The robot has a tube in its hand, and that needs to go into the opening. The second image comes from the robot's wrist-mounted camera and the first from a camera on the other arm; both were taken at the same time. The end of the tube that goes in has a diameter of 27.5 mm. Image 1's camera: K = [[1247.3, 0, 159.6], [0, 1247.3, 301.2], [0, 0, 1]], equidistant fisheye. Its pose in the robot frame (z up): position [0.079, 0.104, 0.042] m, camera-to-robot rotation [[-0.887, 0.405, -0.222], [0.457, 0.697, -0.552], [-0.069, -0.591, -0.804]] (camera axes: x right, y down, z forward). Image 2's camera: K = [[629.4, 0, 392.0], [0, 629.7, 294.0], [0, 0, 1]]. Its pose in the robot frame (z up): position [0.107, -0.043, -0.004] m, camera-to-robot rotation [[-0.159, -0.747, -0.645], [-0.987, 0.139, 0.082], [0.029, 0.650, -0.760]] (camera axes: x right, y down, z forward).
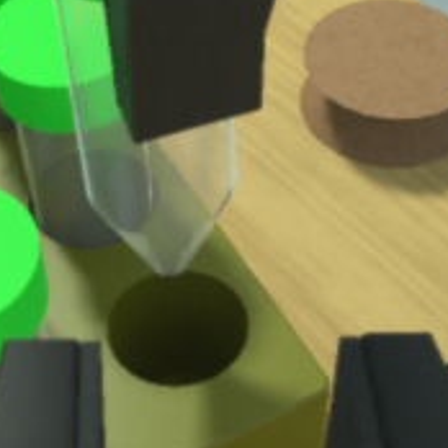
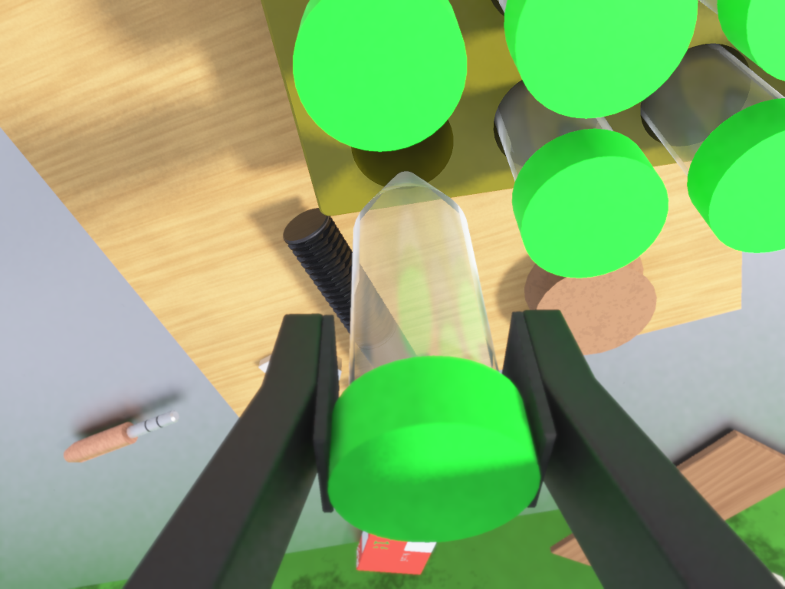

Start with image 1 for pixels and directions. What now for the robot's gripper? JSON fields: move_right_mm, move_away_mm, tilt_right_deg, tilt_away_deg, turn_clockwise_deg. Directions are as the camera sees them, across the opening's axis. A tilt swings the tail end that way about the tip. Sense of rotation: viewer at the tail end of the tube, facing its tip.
{"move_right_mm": 0.3, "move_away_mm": 0.1, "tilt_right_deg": 0, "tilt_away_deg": 0, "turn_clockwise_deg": 0}
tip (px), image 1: (169, 262)
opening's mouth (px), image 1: (177, 326)
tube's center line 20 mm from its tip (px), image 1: (162, 195)
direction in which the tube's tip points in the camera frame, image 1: [0.07, 0.59, 0.80]
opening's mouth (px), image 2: (402, 144)
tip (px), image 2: (405, 182)
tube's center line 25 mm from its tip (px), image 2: (410, 236)
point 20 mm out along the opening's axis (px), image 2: (405, 179)
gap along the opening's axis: 22.4 mm
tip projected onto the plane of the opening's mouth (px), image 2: (402, 143)
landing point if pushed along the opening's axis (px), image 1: (176, 327)
